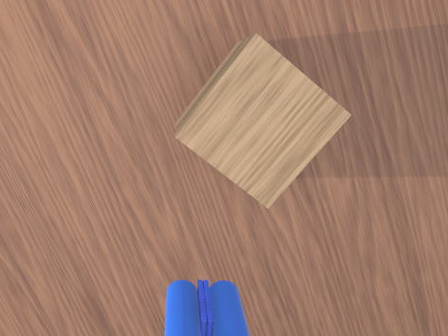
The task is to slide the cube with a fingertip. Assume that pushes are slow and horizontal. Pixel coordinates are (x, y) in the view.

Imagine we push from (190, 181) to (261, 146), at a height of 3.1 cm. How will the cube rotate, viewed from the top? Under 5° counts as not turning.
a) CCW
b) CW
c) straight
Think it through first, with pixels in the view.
In the view, it goes mostly right.
The center of mass is at (251, 119).
The push's line passes below the center of mass.
Pushing right, below the center of mass, turns it counterclockwise.
Answer: a
